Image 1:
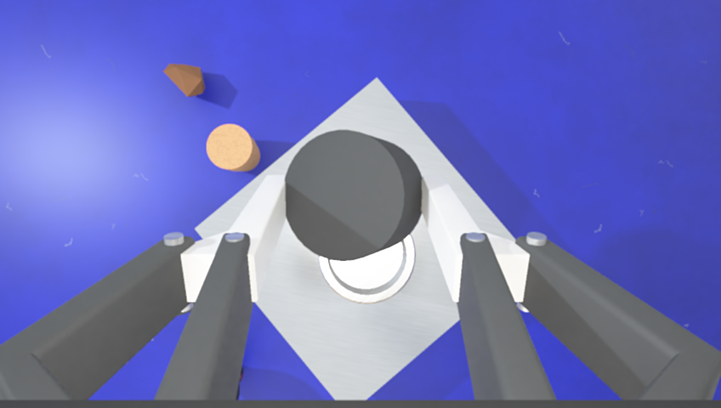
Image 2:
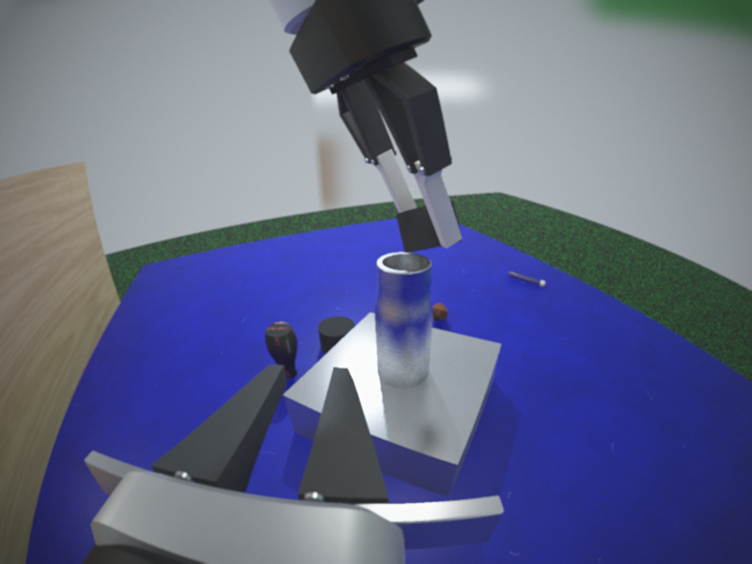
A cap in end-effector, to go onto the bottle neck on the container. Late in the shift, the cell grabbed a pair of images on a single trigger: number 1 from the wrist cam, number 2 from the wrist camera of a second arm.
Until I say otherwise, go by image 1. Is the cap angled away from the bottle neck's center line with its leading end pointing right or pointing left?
Right
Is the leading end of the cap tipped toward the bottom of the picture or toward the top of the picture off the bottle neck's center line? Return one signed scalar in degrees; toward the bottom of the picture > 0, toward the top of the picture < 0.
-4
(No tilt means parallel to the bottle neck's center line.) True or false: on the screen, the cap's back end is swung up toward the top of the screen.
False
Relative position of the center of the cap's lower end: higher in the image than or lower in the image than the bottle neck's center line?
Higher
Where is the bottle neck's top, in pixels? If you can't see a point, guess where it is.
[366, 254]
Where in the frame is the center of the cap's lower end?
[369, 194]
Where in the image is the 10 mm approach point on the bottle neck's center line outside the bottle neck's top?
[367, 256]
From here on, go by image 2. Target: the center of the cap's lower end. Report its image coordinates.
[433, 246]
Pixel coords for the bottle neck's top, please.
[404, 261]
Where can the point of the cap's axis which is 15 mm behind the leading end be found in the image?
[429, 226]
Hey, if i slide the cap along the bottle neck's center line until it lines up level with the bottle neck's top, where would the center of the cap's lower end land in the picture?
[433, 256]
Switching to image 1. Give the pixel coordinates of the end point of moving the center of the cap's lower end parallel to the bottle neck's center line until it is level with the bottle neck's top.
[369, 196]
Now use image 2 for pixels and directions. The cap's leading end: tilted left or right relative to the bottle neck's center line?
Right
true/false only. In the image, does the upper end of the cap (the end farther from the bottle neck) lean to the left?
true
